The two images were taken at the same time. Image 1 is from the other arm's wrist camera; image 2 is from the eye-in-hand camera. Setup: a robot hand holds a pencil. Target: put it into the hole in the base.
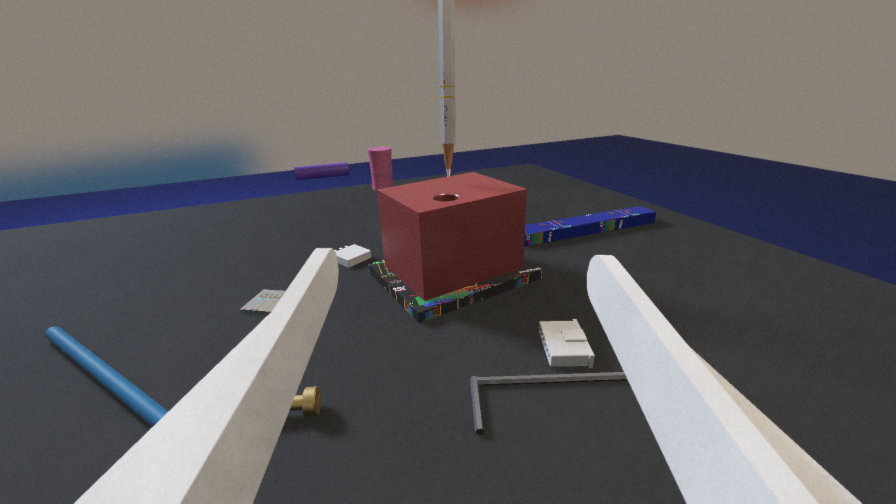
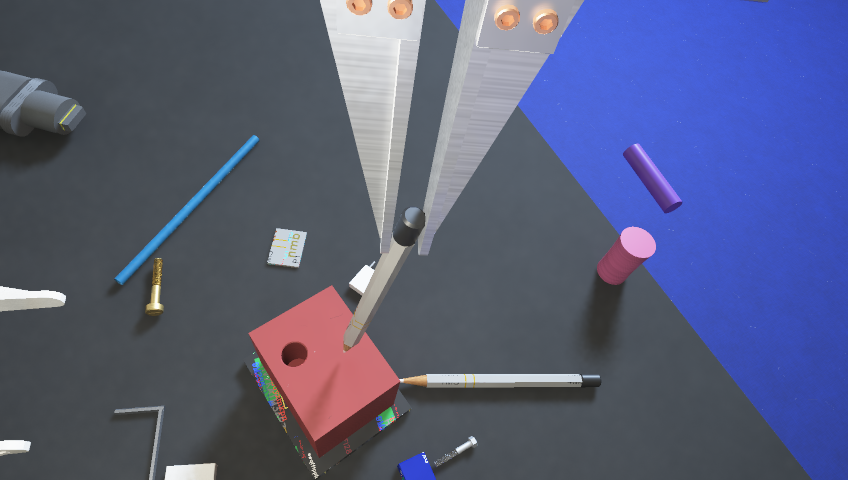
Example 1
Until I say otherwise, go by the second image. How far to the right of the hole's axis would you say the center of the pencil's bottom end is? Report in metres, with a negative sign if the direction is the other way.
0.0286

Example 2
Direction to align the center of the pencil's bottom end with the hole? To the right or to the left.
Left

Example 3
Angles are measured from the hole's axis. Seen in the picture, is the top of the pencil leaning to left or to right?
right

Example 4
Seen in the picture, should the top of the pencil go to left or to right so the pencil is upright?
left

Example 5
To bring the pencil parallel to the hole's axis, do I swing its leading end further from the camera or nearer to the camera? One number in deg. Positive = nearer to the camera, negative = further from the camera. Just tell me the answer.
2

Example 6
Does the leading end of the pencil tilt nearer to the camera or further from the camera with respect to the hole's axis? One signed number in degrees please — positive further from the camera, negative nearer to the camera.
2
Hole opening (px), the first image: [446, 197]
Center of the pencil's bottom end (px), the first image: [448, 178]
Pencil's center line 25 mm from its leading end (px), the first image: [448, 137]
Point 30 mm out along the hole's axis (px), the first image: [444, 144]
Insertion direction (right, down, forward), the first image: [0.03, 0.91, 0.41]
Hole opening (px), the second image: [294, 354]
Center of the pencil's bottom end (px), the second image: [344, 352]
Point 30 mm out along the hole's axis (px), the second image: [289, 335]
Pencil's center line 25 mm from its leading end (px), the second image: [352, 337]
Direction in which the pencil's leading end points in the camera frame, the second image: [-0.29, 0.50, 0.81]
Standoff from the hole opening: 0.0041 m
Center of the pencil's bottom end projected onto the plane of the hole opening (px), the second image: [344, 354]
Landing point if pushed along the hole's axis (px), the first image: [448, 184]

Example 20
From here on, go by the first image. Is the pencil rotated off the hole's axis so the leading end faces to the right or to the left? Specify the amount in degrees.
1° left
